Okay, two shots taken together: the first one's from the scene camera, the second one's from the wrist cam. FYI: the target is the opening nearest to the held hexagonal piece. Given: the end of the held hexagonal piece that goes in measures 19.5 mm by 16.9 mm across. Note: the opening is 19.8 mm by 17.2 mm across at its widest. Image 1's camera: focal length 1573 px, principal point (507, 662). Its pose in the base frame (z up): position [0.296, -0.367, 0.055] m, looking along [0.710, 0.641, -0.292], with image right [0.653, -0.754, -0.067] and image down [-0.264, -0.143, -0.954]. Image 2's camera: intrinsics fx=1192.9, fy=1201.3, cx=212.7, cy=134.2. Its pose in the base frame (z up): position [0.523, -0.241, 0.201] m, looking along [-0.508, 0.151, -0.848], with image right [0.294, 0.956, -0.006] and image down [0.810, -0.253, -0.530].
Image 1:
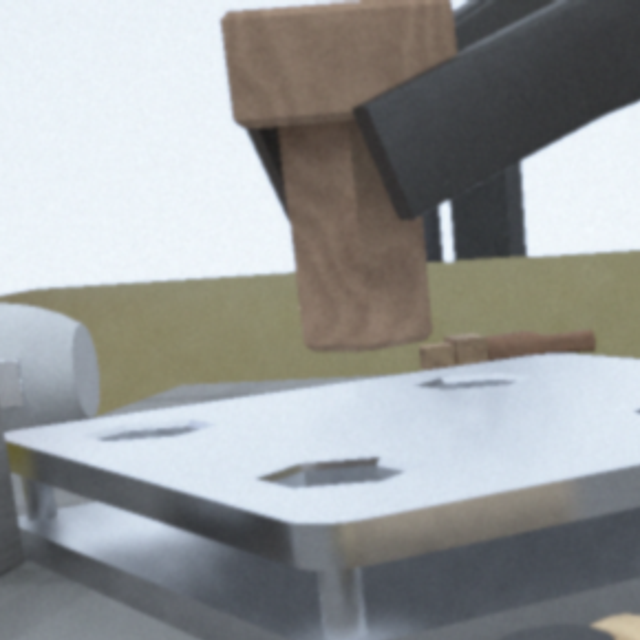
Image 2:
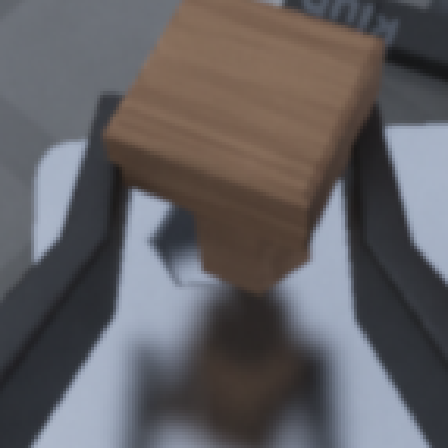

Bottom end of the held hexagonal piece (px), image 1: (367, 342)
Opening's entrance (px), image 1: (338, 471)
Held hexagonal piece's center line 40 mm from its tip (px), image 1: (333, 21)
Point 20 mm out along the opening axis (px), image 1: (323, 315)
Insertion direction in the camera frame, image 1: [0.07, 0.95, 0.29]
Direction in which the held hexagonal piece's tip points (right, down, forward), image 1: [0.08, 0.94, 0.34]
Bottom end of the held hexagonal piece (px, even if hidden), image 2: (252, 242)
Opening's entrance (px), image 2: (208, 233)
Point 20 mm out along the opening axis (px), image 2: (206, 173)
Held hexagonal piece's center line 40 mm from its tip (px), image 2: (247, 88)
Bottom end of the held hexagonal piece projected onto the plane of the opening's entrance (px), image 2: (250, 284)
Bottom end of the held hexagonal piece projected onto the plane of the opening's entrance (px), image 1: (378, 455)
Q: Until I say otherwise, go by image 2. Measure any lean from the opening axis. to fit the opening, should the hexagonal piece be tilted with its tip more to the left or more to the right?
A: left
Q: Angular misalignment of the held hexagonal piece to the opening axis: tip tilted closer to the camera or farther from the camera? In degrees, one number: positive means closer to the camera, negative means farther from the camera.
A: 2
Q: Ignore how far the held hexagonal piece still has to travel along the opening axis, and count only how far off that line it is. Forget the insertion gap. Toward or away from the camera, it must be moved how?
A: Away from the camera
